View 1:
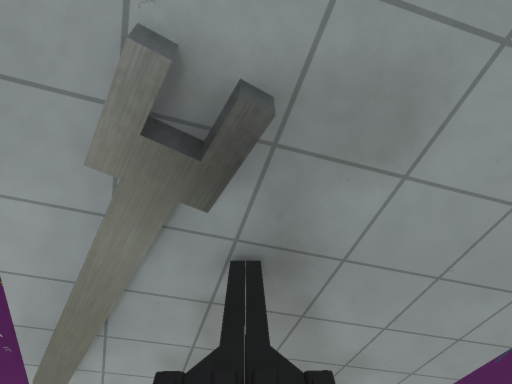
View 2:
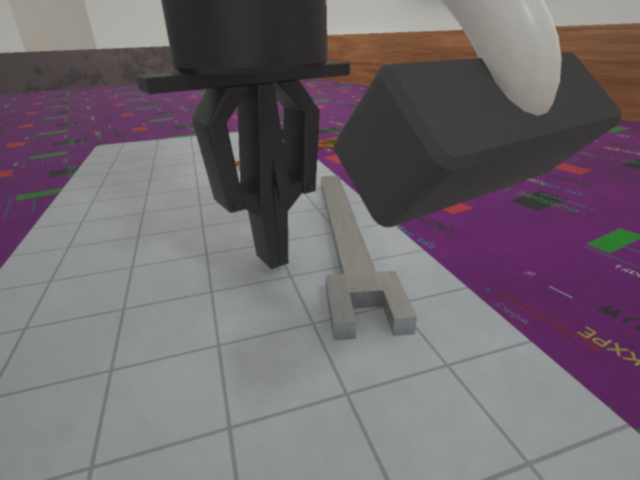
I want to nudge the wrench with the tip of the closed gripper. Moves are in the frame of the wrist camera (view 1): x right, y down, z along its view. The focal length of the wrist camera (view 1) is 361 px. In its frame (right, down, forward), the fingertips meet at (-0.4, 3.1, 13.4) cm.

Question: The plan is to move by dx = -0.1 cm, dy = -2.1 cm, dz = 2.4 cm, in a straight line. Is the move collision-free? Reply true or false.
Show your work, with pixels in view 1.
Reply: Path of the gripper's tip: (245, 276) to (245, 214)
Height above the table: 0.5 cm to -2.7 cm
After 0.6 cm, a finger hits the table at (245, 248).
Answer: false

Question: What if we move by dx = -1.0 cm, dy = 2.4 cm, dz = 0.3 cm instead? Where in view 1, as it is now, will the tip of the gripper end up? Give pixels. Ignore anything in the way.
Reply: (219, 337)
